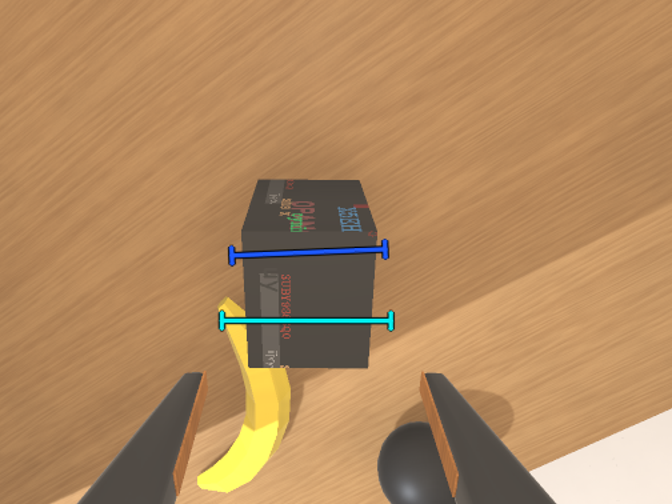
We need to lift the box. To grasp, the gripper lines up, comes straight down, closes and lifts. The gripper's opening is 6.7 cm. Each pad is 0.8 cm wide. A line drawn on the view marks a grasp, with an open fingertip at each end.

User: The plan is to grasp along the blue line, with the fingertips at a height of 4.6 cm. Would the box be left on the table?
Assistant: No.
